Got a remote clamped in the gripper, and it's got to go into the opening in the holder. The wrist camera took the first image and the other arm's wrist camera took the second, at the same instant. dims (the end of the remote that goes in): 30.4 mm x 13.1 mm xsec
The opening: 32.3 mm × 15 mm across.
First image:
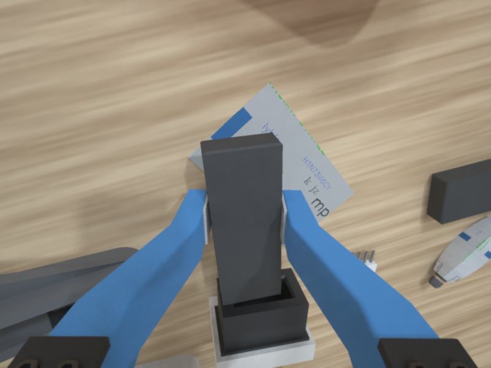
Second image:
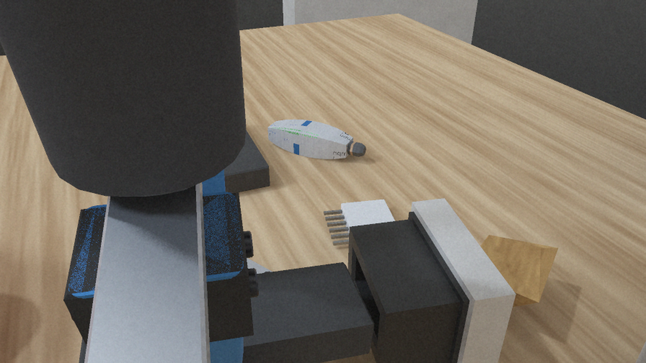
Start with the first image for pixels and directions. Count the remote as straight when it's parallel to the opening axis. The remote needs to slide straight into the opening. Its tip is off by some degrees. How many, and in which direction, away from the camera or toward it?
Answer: 4.5 degrees, away from the camera.

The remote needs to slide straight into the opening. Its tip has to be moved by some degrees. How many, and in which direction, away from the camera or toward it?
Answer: 4.5 degrees, toward the camera.

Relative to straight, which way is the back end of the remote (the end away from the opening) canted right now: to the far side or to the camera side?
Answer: Camera side

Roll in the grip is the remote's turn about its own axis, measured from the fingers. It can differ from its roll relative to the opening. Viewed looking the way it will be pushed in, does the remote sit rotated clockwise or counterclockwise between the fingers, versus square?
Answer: counterclockwise

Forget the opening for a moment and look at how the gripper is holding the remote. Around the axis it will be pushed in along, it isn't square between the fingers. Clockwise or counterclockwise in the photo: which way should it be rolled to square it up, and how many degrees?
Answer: clockwise, 11.8 degrees

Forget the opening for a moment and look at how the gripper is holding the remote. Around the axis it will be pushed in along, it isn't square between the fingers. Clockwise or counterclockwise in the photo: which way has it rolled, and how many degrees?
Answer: counterclockwise, 11.8 degrees

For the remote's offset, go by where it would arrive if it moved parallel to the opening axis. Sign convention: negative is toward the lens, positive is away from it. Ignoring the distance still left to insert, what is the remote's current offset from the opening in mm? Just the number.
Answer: -4.8

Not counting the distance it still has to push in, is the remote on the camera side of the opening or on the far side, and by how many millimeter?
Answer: On the camera side, 4.8 mm.

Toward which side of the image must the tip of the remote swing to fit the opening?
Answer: Left

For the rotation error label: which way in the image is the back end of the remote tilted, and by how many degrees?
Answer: Left, 3.1°

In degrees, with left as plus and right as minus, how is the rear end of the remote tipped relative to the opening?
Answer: +3.1°

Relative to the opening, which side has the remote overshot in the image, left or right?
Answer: Left

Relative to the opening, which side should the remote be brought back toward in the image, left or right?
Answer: Right
